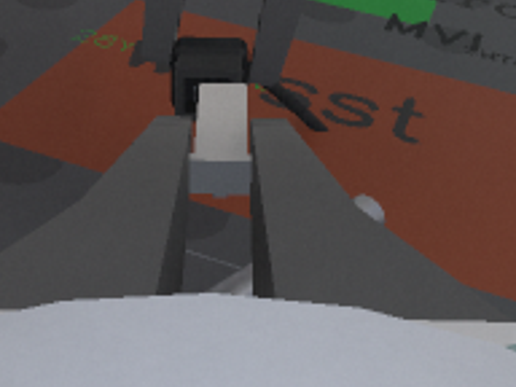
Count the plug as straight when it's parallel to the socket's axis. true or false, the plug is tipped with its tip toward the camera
true
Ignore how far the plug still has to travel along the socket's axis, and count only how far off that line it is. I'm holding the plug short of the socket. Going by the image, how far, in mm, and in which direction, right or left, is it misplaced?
3 mm, right
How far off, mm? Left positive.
-3 mm
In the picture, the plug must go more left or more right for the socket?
More left
